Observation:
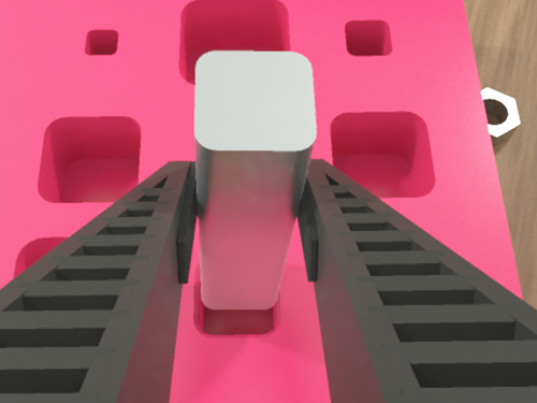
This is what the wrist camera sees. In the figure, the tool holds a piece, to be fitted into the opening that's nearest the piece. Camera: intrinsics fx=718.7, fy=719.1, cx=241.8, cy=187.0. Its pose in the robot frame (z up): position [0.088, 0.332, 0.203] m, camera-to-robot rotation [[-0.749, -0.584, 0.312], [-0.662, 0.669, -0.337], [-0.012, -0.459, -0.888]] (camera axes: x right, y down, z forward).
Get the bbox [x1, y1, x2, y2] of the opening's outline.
[197, 258, 277, 334]
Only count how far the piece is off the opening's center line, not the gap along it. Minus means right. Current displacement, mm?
-0.8 mm
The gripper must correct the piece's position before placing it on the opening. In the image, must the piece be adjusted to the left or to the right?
To the left
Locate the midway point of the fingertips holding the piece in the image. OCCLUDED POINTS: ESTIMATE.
[246, 178]
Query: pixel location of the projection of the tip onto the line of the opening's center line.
[236, 282]
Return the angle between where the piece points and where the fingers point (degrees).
50.2 deg
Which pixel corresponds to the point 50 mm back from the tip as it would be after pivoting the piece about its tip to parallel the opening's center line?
[234, 175]
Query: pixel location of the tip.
[239, 273]
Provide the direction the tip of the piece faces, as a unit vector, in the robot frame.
[0.03, 0.04, -1.00]
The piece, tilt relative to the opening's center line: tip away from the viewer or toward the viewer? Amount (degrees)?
Toward, 0.2 deg
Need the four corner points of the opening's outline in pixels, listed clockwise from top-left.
[198, 259], [274, 258], [277, 333], [197, 334]
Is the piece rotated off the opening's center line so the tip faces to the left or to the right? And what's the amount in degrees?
Left, 2.8 deg
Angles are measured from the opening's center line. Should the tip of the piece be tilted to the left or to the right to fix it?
The tip should be tilted to the right.
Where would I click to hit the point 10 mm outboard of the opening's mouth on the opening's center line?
[236, 281]
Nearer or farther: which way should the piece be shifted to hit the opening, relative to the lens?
Nearer
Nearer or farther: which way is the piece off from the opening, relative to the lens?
Farther
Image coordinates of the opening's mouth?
[236, 295]
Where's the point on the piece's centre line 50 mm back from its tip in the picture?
[248, 174]
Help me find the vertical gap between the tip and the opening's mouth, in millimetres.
9.5 mm
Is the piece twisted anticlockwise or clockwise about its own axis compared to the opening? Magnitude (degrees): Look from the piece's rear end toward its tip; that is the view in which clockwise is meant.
0.0 deg
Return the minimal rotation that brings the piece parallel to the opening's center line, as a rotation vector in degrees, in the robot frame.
[-2, 2, 0]
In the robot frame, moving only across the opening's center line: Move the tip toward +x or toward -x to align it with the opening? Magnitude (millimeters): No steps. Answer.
-x, 1.0 mm
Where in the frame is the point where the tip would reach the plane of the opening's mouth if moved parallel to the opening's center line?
[239, 286]
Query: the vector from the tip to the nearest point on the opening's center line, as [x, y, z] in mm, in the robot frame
[-1.0, 2.2, 0.0]
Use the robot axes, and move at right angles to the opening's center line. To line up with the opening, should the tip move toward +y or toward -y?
+y
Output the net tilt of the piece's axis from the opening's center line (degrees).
2.8 deg
